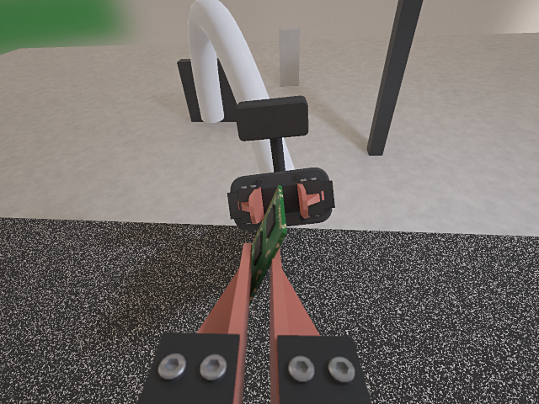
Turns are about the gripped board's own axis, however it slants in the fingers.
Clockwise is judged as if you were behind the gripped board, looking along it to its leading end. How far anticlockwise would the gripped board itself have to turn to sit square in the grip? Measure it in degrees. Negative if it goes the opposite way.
19
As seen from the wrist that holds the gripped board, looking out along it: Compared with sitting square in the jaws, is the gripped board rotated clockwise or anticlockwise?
Clockwise
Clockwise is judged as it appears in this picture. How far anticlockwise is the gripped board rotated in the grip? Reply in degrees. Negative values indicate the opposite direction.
-19
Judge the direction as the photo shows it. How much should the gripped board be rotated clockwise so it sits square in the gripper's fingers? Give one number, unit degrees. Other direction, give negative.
-19
